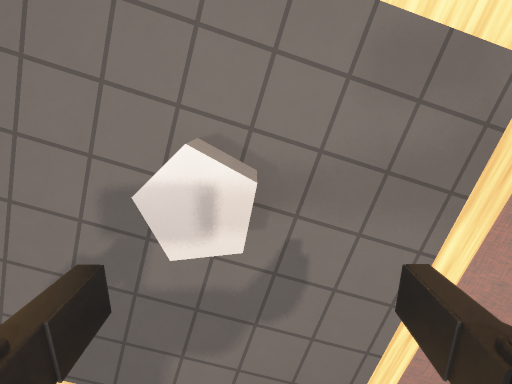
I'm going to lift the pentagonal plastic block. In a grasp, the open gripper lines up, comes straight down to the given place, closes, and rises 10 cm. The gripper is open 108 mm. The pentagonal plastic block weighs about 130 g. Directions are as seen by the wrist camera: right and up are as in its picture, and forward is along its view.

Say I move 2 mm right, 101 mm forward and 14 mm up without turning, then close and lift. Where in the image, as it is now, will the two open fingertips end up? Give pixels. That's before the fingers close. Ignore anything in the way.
(182, 221) and (331, 221)

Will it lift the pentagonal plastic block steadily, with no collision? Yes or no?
No

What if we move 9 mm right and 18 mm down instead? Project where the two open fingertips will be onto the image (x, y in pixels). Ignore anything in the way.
(131, 338) and (421, 337)

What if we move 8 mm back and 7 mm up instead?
(95, 277) and (410, 276)
